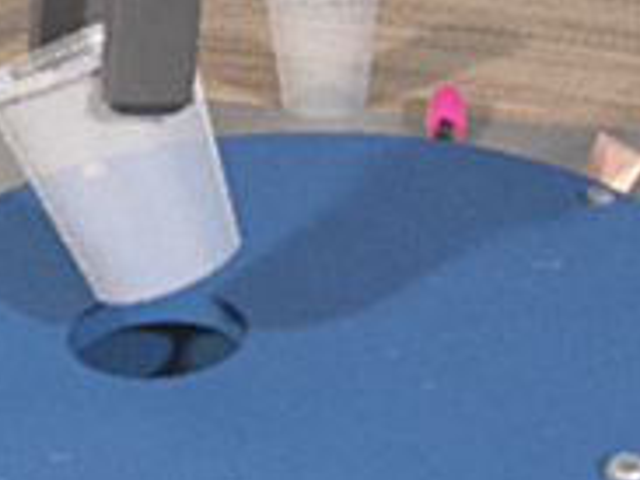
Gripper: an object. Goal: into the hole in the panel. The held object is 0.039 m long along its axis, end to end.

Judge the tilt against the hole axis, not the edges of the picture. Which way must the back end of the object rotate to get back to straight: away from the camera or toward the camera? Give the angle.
Toward the camera, 8°
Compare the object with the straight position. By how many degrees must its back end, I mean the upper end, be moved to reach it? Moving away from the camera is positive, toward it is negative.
-8°
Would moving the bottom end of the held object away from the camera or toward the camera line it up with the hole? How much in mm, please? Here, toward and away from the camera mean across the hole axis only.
away, 7 mm
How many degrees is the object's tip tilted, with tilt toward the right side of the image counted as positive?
17°
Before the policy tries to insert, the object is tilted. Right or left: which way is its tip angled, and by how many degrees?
Right, 17 degrees
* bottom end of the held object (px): [168, 266]
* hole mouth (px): [157, 331]
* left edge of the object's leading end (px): [97, 293]
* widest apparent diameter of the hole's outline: 182 px
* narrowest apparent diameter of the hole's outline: 89 px
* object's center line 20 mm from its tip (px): [123, 156]
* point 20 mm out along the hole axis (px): [149, 227]
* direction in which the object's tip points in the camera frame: [0.36, 0.89, 0.29]
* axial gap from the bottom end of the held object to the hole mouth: 16 mm
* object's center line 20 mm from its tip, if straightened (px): [160, 153]
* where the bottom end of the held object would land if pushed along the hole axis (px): [173, 350]
